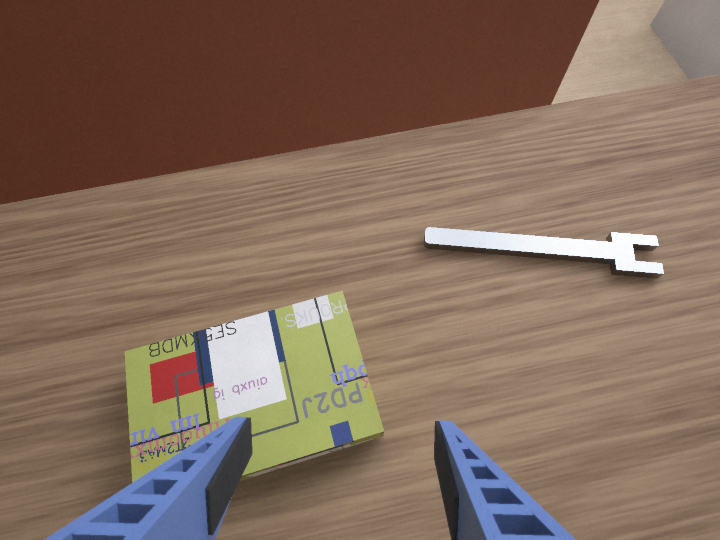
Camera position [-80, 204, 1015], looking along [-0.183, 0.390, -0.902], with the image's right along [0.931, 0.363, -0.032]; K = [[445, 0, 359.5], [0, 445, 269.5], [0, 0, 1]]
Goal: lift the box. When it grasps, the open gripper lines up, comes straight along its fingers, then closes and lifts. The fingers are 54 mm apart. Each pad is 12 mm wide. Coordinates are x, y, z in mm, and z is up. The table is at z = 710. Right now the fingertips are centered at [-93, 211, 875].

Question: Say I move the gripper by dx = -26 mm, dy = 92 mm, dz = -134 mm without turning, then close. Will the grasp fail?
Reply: Yes.
